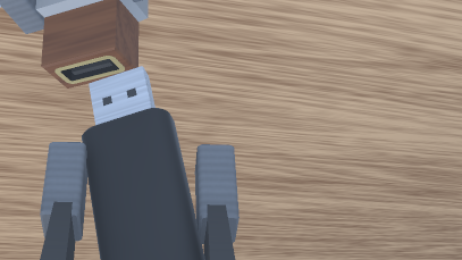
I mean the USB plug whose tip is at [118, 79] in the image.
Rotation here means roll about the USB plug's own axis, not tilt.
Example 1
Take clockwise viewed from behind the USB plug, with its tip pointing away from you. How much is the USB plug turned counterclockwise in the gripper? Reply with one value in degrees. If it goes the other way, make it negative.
17

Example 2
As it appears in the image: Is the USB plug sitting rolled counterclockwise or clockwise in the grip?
counterclockwise

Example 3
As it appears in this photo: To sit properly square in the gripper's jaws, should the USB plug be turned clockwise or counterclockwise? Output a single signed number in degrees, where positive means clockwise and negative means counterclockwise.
17

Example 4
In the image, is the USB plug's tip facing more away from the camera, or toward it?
away

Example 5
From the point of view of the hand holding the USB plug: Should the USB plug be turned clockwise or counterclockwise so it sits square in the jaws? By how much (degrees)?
clockwise, 17 deg
